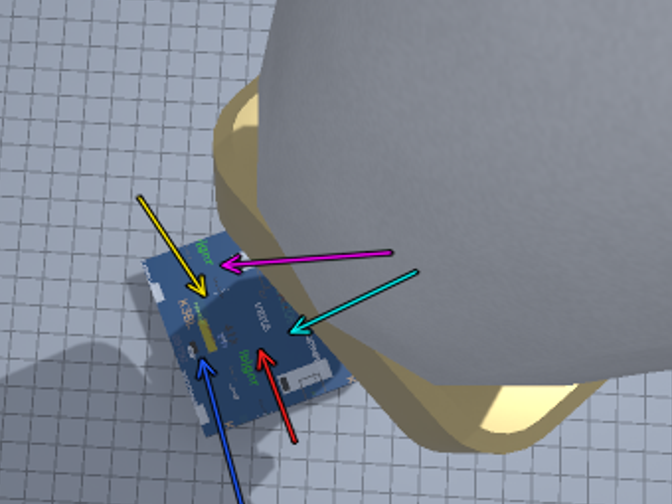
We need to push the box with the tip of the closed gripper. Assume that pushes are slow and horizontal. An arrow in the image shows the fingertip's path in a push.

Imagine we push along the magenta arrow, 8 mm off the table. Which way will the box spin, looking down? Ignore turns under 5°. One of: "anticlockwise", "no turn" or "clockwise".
anticlockwise
